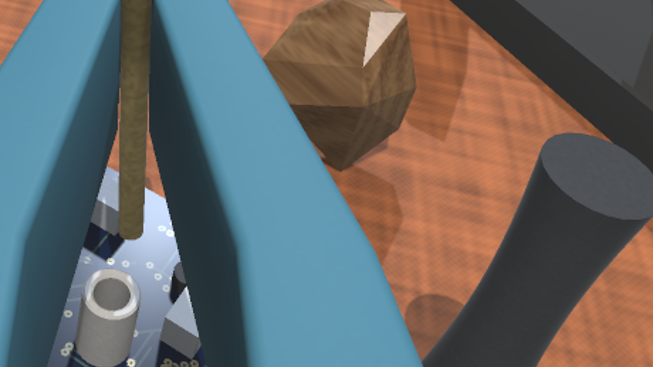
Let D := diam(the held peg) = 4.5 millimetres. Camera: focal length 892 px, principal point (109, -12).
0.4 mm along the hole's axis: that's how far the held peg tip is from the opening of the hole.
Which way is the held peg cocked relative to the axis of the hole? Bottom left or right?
Right
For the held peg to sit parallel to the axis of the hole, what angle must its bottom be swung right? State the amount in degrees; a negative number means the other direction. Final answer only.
-6
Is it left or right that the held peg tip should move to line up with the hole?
Left
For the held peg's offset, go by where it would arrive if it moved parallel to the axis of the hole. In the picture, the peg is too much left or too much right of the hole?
Too much right
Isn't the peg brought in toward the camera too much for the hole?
No
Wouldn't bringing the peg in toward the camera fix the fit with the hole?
Yes
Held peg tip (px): (130, 231)
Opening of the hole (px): (112, 292)
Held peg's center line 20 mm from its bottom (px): (132, 152)
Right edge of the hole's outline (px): (130, 295)
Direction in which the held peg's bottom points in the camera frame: [0.00, 0.81, 0.58]
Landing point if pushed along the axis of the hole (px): (130, 232)
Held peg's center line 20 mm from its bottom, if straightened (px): (145, 153)
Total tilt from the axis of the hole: 6°
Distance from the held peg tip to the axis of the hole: 13.0 mm
